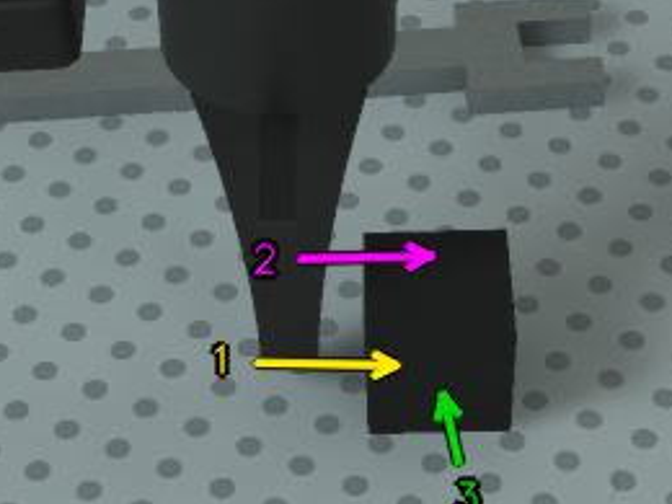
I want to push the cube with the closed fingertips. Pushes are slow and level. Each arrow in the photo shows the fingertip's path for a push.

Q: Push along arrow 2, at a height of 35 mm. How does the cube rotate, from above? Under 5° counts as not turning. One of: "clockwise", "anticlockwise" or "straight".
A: clockwise

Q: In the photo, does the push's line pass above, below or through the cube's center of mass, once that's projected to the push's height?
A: Above it

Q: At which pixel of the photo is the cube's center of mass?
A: (437, 332)

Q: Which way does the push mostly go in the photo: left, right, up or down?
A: right

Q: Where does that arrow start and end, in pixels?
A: From (301, 258) to (430, 255)
